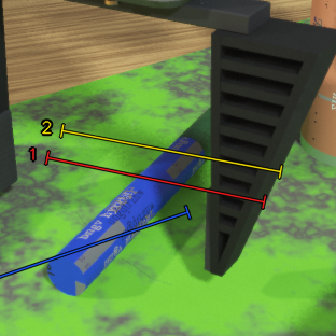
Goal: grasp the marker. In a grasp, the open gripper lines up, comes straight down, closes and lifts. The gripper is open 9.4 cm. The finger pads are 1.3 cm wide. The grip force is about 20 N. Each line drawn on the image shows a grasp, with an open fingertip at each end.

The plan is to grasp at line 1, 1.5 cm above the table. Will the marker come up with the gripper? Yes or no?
No
